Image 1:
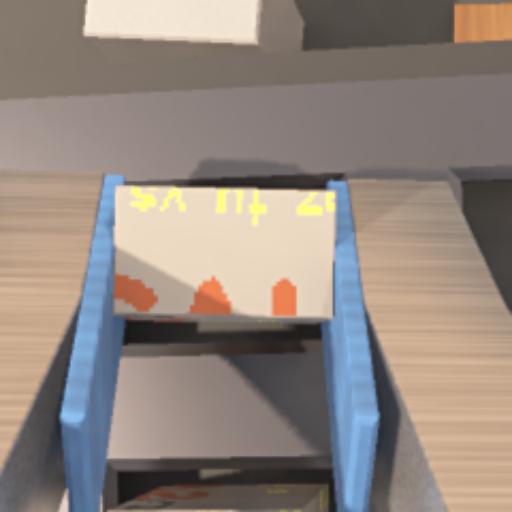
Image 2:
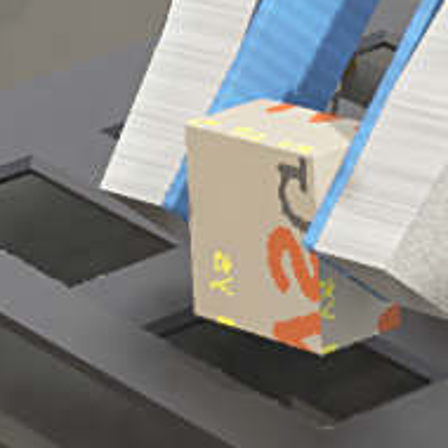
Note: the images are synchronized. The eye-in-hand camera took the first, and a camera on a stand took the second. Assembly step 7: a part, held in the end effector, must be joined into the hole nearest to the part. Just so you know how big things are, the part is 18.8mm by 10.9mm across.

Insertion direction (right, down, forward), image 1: [0.12, 0.09, 0.99]
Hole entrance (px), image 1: [223, 265]
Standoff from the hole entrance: 3.1 mm
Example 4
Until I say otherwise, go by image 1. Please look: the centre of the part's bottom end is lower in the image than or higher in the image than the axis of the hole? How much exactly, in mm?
0.5 mm lower
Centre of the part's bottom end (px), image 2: [295, 320]
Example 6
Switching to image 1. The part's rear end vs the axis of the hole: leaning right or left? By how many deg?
11° right
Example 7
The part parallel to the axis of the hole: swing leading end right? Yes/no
Yes
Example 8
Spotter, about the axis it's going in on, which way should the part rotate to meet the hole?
Counterclockwise
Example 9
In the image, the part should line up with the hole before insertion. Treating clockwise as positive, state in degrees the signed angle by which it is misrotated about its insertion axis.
+2°
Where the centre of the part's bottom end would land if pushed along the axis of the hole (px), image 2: [292, 346]
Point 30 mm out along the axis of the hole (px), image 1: [149, 238]
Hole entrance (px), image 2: [294, 351]
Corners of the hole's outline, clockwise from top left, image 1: [112, 194], [334, 185], [338, 339], [113, 345]
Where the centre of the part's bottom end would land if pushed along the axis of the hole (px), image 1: [230, 270]
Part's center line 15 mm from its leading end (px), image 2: [289, 184]
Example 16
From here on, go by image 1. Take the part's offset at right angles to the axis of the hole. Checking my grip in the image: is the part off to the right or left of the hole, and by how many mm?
Right, 0.8 mm
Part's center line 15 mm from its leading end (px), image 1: [225, 257]
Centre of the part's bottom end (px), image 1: [225, 268]
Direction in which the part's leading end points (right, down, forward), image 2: [0.12, 0.93, 0.34]
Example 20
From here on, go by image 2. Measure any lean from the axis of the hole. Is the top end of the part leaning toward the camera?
No
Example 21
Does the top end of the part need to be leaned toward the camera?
Yes
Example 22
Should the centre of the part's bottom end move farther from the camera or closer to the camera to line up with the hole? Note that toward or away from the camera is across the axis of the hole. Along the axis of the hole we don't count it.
Closer
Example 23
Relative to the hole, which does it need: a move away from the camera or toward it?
toward
